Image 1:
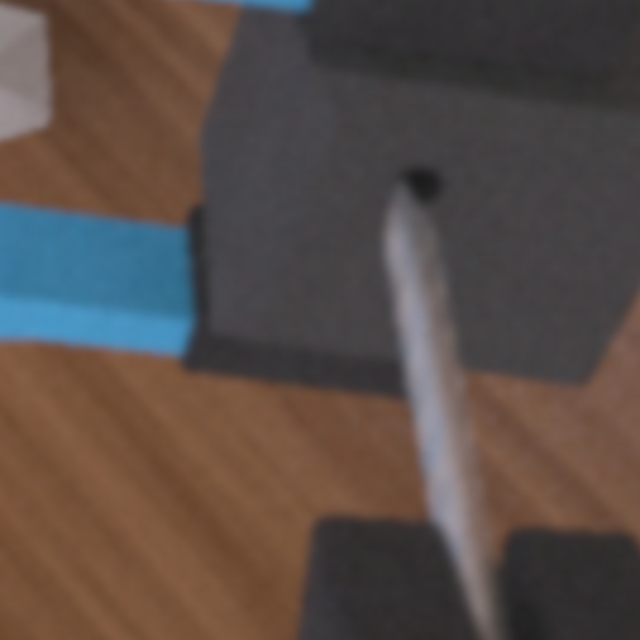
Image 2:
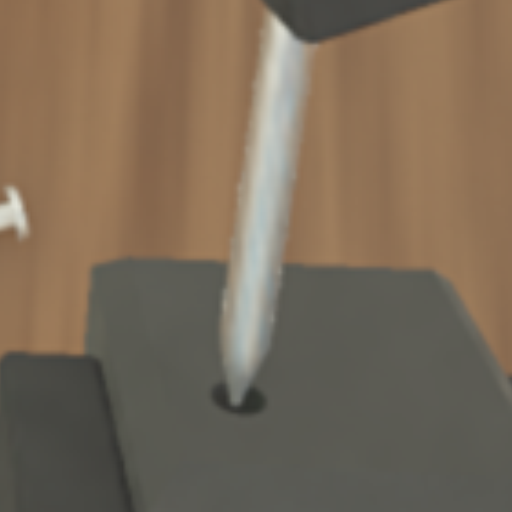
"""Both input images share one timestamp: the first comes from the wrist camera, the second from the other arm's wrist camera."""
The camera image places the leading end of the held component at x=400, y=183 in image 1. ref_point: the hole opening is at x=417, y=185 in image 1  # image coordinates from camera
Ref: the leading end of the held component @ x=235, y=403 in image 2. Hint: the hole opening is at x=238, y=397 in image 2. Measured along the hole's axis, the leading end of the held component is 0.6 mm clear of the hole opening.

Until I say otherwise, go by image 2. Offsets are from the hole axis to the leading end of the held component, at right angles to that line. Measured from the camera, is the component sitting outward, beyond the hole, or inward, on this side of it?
Inward
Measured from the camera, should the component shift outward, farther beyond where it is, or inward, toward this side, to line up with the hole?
Outward
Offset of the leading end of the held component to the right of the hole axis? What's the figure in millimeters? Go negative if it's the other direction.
-0.2
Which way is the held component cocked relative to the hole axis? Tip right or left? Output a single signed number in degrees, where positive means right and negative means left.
-1
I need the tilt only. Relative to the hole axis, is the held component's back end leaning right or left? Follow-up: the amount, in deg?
1° right
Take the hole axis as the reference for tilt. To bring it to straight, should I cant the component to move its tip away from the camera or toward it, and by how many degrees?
Tip away from the camera, 2°
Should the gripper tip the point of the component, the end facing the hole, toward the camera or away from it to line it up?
Away from it
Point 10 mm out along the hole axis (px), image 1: x=436, y=297
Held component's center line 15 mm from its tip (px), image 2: x=265, y=195
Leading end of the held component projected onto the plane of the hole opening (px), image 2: x=234, y=410
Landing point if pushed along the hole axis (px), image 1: x=399, y=177
